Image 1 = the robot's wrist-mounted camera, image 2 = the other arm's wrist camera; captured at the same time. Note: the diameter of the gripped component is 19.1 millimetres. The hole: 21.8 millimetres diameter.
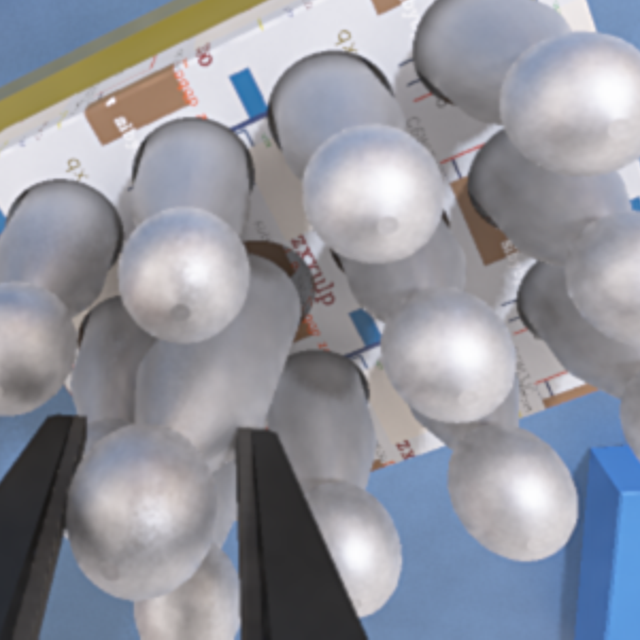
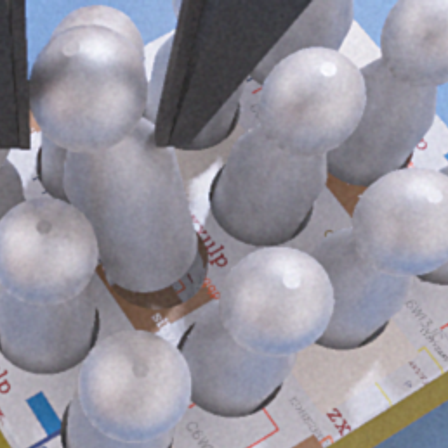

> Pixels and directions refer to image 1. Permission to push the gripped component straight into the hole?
No. Swing the gripped component's tail end 16.6 degrees right and 6.3 degrees farther from the camera, pivoting on its leading end. Shift the gripped component 1.7 mm right. Then guide it straight in.
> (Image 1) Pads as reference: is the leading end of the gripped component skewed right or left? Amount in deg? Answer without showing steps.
17.4 degrees right
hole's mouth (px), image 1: (257, 291)
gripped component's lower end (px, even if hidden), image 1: (248, 301)
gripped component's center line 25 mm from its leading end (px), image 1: (205, 385)
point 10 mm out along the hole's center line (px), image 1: (260, 324)
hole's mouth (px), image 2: (155, 259)
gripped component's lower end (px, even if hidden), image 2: (149, 249)
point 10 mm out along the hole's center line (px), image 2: (162, 237)
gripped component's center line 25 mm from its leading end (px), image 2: (122, 179)
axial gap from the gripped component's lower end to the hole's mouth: 4.0 mm
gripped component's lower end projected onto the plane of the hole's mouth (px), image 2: (146, 258)
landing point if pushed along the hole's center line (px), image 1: (247, 289)
